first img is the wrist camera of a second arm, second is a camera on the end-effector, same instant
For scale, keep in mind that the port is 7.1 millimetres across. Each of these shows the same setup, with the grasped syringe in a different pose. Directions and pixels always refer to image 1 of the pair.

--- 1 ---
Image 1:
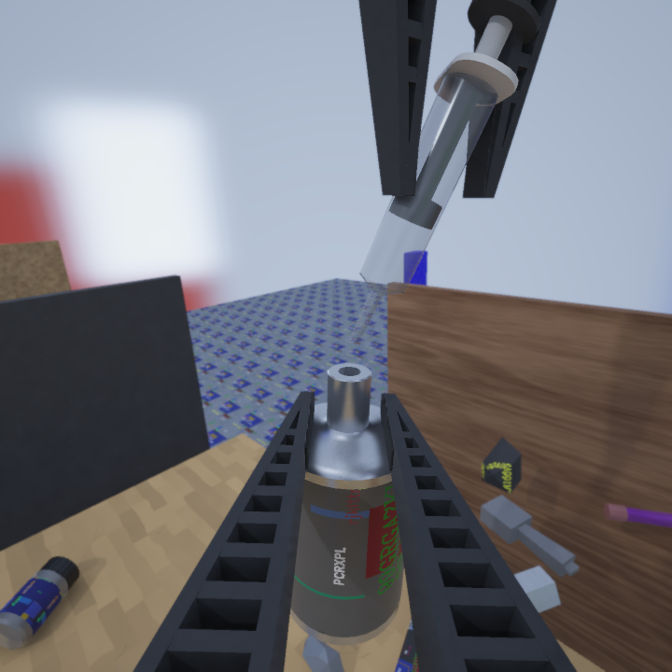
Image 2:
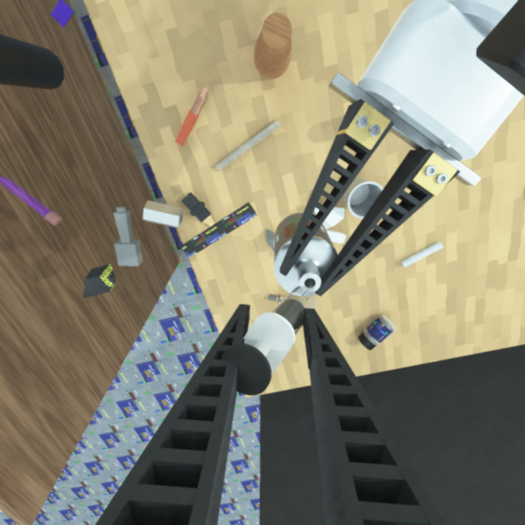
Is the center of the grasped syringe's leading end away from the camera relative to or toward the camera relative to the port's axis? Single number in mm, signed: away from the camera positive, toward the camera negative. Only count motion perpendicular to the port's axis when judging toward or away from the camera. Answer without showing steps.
-1.7
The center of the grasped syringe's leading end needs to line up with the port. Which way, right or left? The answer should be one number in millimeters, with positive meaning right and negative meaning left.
-0.9
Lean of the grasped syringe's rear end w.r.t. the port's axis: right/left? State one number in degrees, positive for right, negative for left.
22
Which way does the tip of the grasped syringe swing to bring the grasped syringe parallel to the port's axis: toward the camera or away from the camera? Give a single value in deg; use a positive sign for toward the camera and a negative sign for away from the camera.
-4
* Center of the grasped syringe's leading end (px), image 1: (353, 343)
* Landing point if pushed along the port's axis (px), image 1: (352, 373)

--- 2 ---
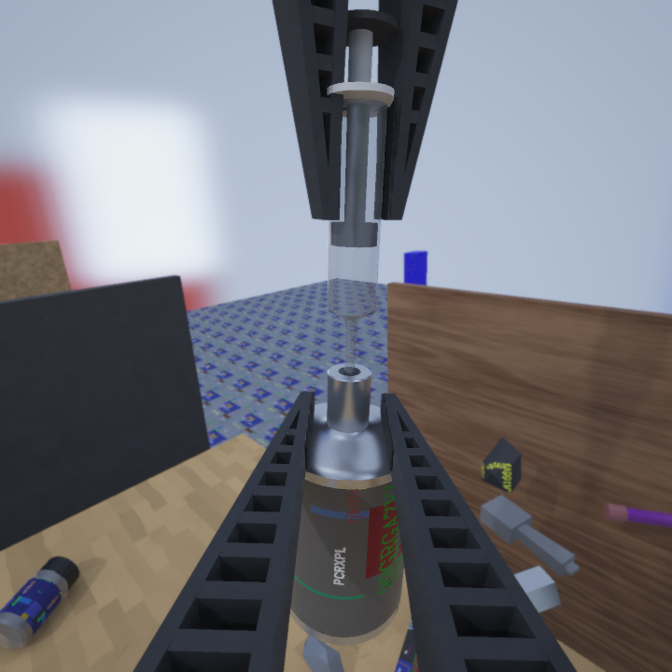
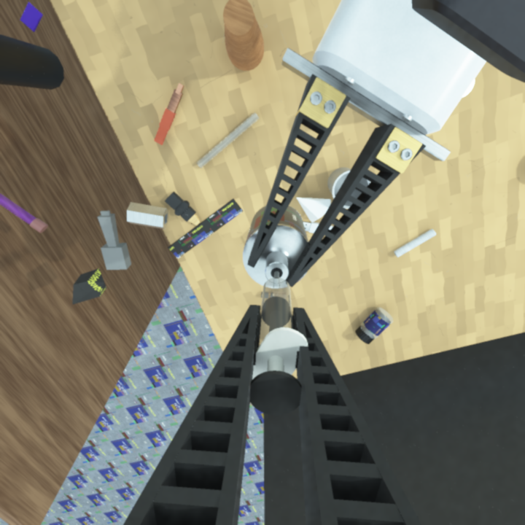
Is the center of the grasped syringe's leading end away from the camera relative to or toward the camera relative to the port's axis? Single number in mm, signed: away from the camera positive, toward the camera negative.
0.0
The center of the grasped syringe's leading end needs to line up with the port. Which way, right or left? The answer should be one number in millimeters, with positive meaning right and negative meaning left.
0.0
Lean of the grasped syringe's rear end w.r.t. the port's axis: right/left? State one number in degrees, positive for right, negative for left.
0
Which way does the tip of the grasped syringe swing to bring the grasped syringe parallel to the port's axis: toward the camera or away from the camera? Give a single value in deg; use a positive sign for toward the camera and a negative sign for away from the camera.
0
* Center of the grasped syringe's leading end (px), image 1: (349, 370)
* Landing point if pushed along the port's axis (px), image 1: (349, 371)

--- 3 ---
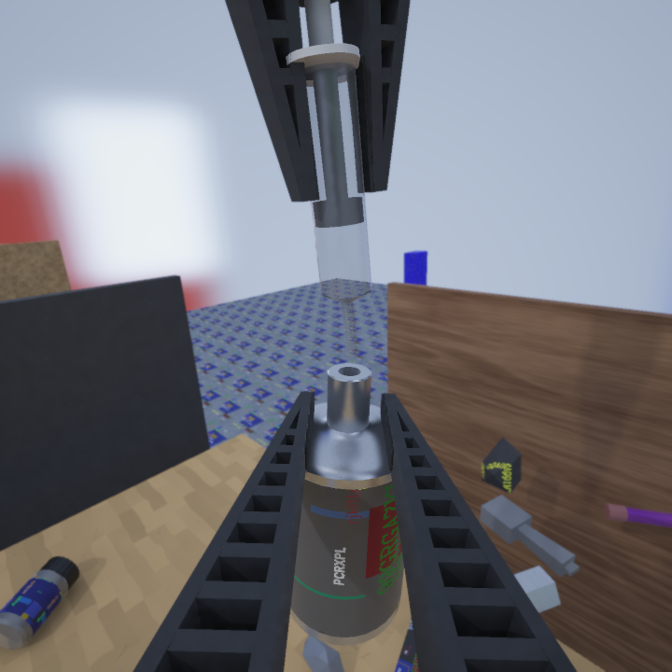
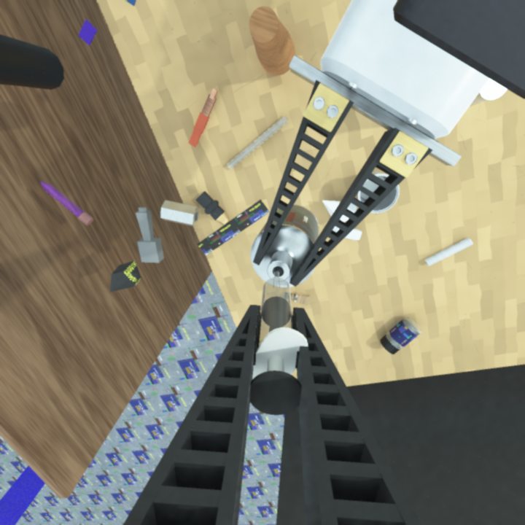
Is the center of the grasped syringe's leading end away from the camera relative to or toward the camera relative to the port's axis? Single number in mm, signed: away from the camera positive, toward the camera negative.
-1.5
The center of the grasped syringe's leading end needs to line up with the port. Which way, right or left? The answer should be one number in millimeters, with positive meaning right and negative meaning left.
-0.9
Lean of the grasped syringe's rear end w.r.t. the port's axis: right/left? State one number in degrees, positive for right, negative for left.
-7
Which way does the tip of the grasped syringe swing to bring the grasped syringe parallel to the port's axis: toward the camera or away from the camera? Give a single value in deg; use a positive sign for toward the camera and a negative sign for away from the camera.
4
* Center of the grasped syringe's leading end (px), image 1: (353, 354)
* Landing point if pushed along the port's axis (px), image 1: (352, 373)
